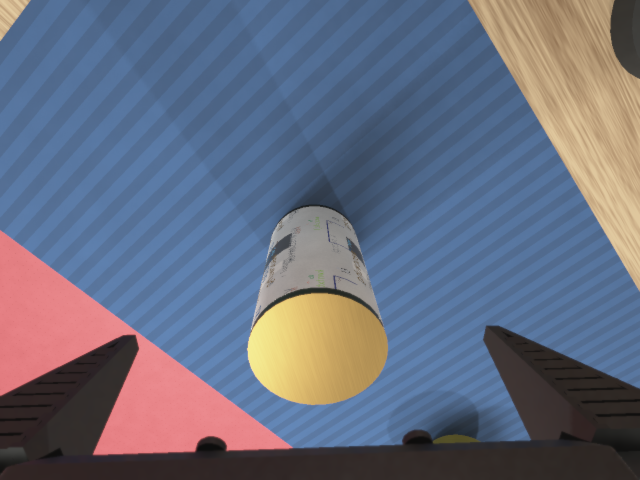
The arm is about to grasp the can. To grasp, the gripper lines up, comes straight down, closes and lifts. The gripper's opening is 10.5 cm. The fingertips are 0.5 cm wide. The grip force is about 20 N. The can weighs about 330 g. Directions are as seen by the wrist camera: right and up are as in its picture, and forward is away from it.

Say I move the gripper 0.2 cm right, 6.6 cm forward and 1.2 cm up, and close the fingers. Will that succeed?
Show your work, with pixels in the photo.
Open fingertips: (208, 279) and (427, 274)
Their height above the table: 10.4 cm
Way in: clear.
The fingers overlap it by 1.8 cm from their tips.
They meet a corner or a slope.
That's too steep for friction to hold.
Answer: No.
